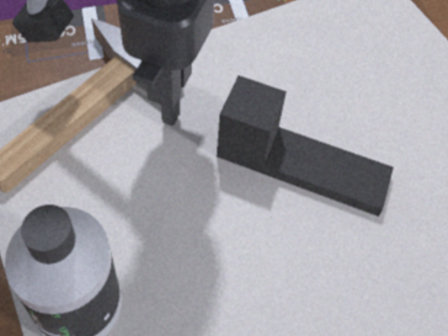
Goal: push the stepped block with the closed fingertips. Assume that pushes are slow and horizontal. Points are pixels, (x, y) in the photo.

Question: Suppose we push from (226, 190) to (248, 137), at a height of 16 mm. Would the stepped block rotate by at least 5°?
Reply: Yes
